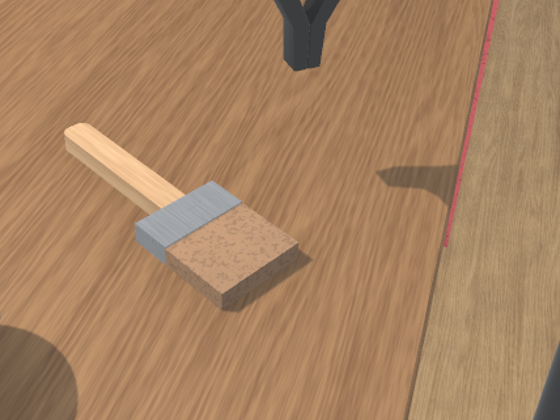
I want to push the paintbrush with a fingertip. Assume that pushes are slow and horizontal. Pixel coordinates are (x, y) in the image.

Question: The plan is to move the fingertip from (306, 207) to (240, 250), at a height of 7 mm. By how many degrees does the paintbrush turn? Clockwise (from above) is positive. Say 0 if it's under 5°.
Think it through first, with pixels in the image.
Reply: In the image, it goes mostly left.
The center of mass is at (180, 214).
The push's line passes below the center of mass.
Pushing left, below the center of mass, turns it clockwise.
Answer: 17
